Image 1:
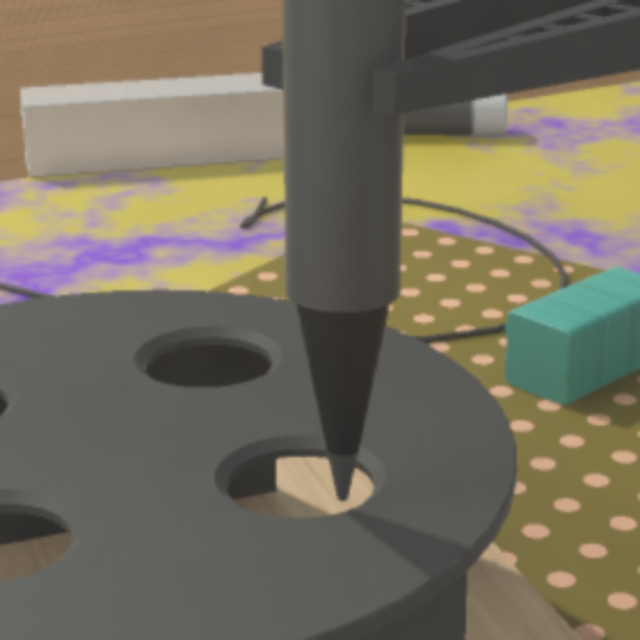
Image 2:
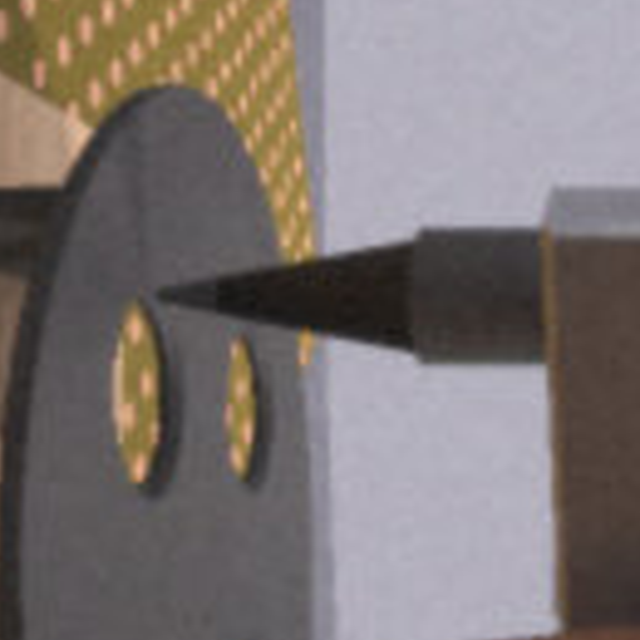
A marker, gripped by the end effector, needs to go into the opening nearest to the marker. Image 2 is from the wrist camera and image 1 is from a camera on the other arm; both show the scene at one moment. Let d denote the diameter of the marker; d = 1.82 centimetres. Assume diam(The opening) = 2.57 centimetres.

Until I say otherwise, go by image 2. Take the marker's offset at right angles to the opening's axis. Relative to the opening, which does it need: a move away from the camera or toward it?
away
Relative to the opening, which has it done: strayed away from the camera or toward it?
toward
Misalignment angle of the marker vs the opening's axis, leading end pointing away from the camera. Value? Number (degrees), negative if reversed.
1
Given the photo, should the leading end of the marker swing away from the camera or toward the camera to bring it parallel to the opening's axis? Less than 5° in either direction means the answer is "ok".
ok
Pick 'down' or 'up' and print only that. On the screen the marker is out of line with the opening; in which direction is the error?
up
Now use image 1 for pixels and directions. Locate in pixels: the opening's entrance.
(300, 474)
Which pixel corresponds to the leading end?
(342, 498)
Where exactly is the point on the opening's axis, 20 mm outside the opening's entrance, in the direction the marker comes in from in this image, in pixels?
(298, 369)
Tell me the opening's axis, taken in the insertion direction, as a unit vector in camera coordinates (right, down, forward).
[0.00, 0.91, 0.41]
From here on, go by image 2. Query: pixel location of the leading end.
(158, 295)
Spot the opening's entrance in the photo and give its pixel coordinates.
(152, 394)
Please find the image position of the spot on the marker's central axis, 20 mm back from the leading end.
(297, 296)
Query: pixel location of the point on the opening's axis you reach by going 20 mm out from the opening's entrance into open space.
(291, 394)
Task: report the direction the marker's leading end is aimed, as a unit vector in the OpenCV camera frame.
[-1.00, 0.00, 0.00]
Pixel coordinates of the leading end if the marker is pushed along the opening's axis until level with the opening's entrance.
(146, 295)
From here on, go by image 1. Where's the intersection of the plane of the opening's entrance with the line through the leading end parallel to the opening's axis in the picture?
(342, 507)
